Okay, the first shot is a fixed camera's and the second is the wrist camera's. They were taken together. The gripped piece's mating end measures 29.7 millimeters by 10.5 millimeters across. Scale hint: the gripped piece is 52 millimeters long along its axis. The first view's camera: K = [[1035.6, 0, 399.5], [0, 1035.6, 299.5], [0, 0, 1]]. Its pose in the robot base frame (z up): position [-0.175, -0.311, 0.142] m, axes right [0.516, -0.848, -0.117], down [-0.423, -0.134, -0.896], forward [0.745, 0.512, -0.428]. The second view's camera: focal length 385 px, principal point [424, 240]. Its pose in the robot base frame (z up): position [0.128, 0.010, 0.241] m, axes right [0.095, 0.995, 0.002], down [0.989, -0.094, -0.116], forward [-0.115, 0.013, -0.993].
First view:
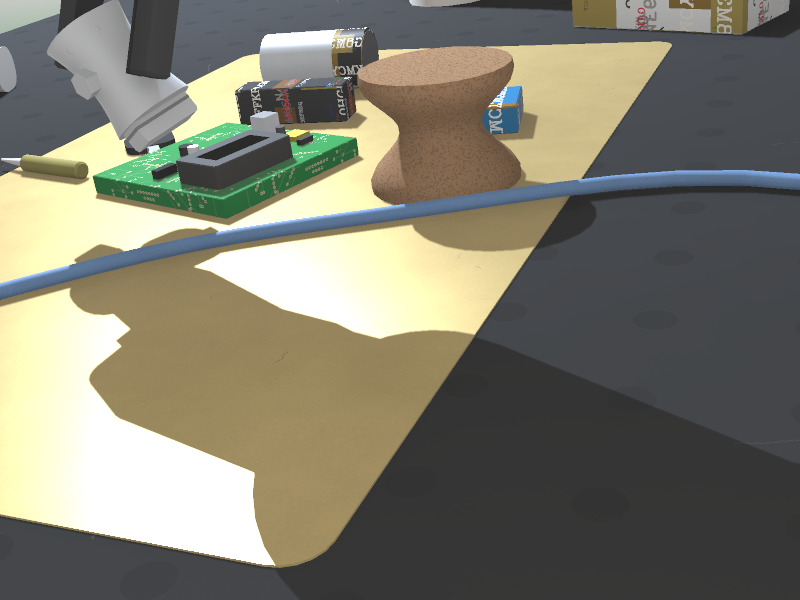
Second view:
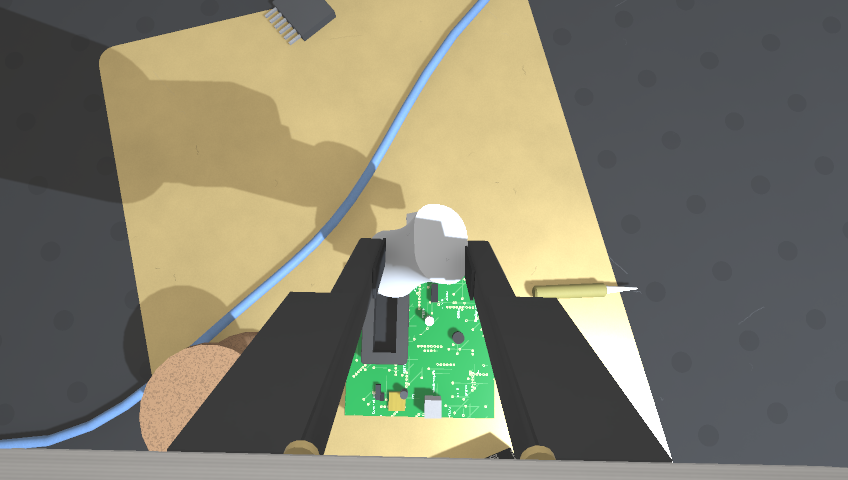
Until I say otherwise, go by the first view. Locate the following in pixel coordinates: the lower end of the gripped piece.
[169, 130]
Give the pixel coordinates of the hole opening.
[233, 147]
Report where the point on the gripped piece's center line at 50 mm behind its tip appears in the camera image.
[86, 31]
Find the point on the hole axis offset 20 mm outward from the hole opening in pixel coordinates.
[224, 101]
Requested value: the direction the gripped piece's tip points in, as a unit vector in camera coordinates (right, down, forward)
[0.63, 0.77, 0.14]
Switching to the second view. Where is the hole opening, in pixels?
[385, 323]
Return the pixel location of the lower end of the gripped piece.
[384, 266]
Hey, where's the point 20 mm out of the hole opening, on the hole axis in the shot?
[381, 327]
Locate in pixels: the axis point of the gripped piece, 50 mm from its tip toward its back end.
[439, 244]
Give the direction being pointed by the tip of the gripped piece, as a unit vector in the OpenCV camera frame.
[-0.55, 0.25, 0.80]
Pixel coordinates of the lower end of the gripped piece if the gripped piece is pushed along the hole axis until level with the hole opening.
[387, 268]
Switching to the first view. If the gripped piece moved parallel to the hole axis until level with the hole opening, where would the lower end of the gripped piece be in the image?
[177, 170]
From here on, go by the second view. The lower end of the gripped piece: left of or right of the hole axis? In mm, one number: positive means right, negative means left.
1
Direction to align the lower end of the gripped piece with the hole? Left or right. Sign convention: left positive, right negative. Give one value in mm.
1
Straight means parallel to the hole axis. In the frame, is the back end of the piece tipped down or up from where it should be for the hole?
up
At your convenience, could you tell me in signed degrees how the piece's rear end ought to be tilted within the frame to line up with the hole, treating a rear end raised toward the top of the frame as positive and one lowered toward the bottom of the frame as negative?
-8.8°
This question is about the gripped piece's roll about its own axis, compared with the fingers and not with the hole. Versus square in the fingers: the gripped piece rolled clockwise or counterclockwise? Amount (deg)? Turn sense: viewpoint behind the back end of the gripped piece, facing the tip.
counterclockwise, 3.4°
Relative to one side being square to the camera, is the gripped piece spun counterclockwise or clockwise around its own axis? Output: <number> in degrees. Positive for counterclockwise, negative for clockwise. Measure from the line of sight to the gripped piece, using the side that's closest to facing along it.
-24.9
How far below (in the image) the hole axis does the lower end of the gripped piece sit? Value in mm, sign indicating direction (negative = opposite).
-31
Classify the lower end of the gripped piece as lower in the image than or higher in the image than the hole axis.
higher
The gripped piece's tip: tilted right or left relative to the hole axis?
left
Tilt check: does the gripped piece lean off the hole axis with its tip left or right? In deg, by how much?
left, 33.5°
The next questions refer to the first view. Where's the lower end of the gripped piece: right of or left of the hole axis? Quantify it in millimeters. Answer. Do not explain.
left, 25 mm
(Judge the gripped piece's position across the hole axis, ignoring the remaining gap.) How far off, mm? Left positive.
25 mm
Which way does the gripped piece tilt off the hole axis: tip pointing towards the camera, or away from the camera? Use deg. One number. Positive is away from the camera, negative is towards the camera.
-21.4
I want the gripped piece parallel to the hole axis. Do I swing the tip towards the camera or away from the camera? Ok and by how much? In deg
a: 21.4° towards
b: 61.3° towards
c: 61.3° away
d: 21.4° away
d
